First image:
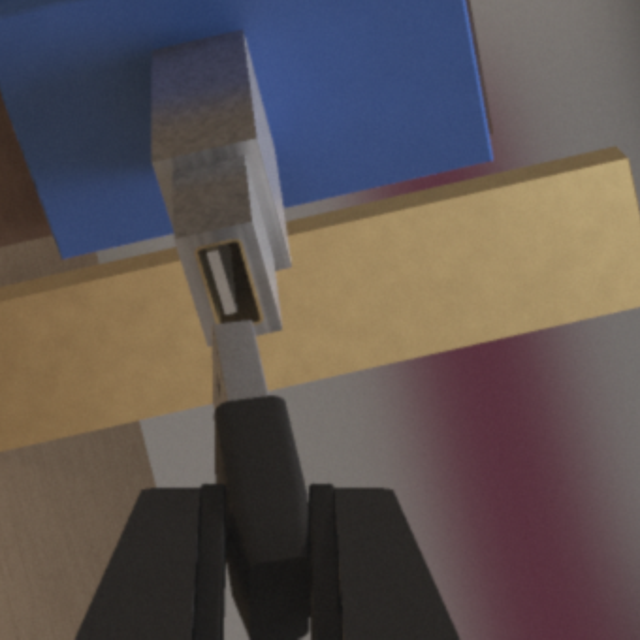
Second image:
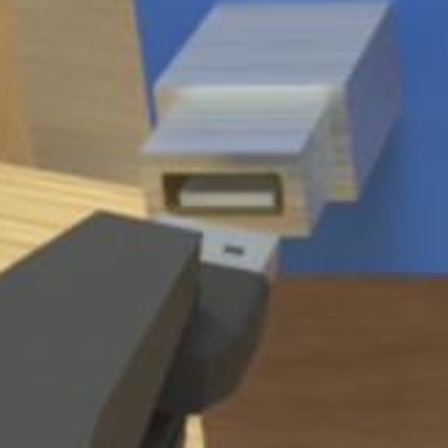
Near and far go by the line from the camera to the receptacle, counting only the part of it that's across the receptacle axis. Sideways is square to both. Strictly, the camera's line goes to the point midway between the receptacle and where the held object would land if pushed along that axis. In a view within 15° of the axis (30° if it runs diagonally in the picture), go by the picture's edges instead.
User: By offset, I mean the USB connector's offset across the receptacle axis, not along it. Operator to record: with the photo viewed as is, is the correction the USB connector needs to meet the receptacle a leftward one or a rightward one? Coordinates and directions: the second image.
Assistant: Leftward
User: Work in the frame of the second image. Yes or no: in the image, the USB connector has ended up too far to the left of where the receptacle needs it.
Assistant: No
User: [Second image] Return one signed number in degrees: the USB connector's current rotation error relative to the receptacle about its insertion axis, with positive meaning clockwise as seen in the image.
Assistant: 12.4
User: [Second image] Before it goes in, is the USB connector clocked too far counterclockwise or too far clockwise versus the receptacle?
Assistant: clockwise
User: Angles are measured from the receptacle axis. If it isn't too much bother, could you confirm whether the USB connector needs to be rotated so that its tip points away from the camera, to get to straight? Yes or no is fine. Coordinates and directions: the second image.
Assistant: No
